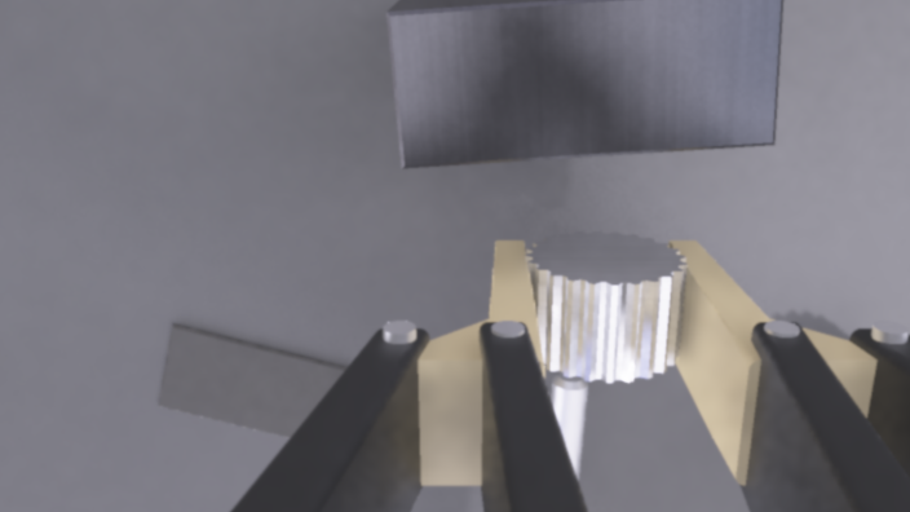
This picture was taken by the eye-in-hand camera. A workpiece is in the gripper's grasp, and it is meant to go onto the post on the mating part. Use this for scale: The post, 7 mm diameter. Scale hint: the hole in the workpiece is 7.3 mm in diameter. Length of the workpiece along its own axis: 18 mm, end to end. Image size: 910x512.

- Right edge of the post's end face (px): (582, 377)
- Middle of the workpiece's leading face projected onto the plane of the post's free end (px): (595, 391)
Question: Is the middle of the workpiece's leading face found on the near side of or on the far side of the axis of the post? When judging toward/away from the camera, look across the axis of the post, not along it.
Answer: Near side
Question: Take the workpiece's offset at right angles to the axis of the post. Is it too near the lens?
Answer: Yes
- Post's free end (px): (570, 376)
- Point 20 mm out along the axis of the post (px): (579, 282)
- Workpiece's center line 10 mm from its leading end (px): (603, 296)
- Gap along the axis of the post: 0.010 m
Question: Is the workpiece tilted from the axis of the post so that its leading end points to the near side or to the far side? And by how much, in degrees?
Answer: 1 deg to the near side
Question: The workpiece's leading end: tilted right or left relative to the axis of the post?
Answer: Right
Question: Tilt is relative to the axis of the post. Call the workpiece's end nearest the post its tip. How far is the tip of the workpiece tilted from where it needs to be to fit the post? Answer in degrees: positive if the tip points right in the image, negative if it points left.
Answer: +2°
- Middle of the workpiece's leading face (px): (600, 345)
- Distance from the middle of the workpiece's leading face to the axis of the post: 0.007 m
